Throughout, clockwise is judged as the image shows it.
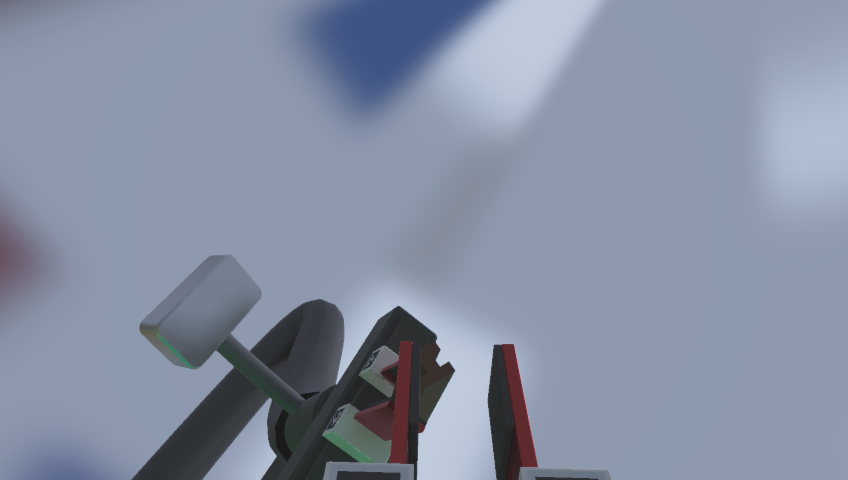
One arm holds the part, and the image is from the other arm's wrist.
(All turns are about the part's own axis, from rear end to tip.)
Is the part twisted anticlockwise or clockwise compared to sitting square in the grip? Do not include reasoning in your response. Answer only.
clockwise
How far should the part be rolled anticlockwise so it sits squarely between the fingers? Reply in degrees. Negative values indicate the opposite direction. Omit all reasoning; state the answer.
+30
